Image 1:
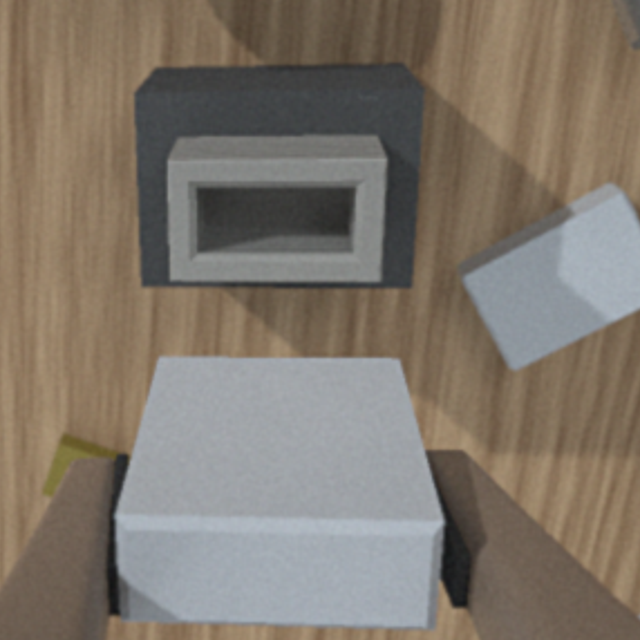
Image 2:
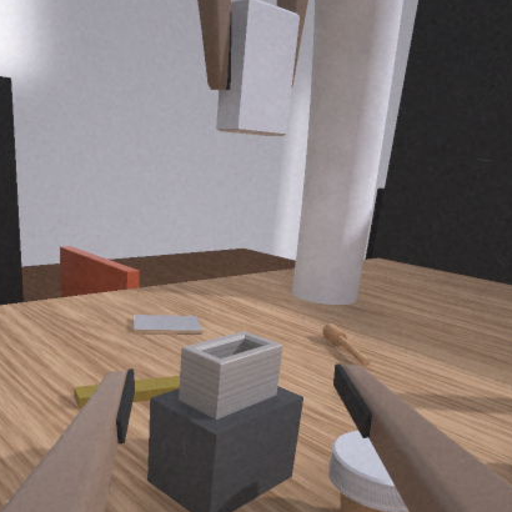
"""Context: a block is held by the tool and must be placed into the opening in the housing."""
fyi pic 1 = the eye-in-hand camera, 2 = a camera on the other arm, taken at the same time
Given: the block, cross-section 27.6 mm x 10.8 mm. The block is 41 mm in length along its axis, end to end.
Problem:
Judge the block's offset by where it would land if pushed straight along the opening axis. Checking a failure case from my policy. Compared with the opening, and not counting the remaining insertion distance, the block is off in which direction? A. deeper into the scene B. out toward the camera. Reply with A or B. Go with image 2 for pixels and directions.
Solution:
B
